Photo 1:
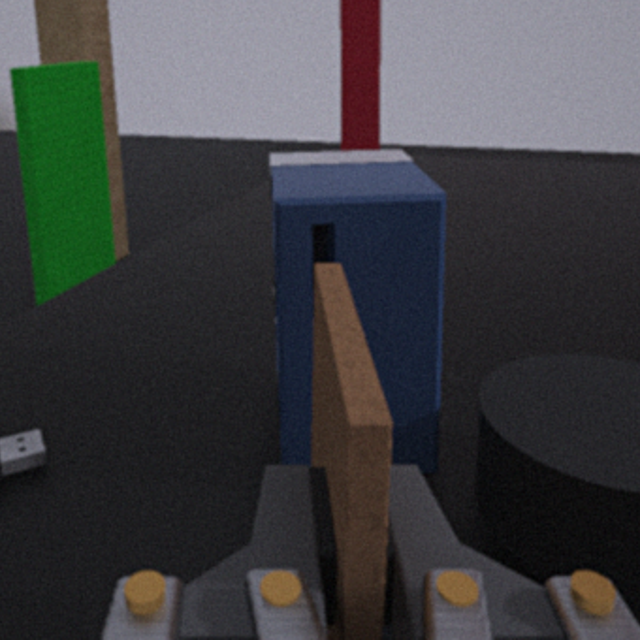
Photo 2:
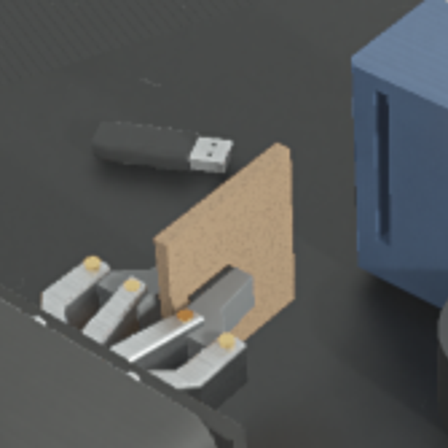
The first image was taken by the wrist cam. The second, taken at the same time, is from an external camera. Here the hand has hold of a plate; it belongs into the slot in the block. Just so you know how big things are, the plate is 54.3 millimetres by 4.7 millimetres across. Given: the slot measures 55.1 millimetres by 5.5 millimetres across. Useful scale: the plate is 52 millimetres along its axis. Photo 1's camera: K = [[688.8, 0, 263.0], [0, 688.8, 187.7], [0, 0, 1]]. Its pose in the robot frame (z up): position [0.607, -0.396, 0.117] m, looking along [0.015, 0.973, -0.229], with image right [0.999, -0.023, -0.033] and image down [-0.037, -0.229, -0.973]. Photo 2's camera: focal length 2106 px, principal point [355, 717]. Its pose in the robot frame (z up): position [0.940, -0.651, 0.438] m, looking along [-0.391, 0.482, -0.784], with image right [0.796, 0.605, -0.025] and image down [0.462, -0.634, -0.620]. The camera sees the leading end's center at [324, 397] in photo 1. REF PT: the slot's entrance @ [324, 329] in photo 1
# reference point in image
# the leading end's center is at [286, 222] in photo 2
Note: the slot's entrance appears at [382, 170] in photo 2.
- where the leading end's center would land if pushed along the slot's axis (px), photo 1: [310, 312]
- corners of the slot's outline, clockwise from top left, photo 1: [311, 223], [334, 223], [336, 428], [315, 428]
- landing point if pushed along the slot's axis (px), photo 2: [372, 153]

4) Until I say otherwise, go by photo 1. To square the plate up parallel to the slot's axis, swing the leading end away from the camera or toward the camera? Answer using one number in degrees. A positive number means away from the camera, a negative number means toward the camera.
0
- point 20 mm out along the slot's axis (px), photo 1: [332, 368]
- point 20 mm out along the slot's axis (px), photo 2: [340, 204]
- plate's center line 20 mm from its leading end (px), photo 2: [241, 258]
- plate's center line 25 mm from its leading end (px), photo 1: [338, 482]

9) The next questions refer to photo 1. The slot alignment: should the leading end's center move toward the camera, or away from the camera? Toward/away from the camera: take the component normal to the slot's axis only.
away

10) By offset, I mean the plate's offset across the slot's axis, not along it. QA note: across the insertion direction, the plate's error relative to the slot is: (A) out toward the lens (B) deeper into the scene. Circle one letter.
A

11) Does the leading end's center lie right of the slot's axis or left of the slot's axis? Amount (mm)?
left, 2.7 mm

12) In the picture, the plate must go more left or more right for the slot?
More right
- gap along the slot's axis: 40.4 mm
